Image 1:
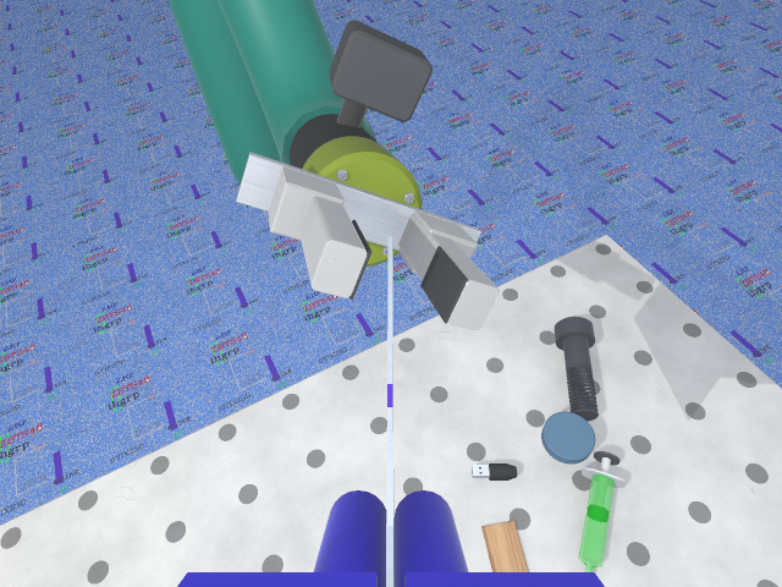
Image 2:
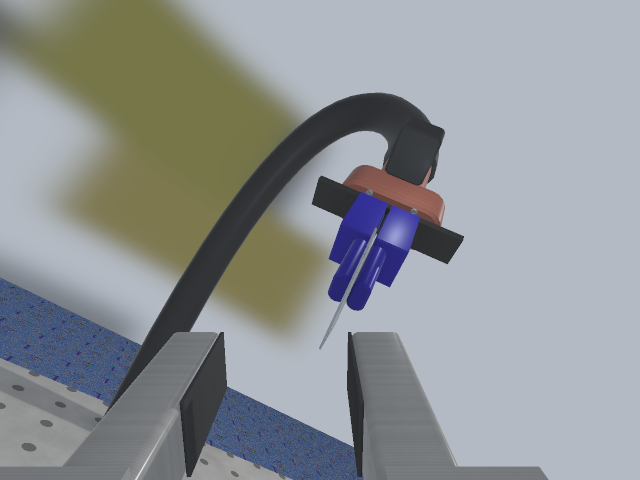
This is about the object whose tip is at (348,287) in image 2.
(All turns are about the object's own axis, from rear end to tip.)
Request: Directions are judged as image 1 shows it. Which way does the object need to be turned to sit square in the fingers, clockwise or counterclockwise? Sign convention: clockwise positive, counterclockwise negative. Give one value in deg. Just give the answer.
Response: 0

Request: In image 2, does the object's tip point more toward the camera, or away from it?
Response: toward

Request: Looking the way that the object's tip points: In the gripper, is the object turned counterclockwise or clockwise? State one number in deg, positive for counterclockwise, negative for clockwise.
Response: 0

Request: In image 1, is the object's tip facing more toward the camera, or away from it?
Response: away
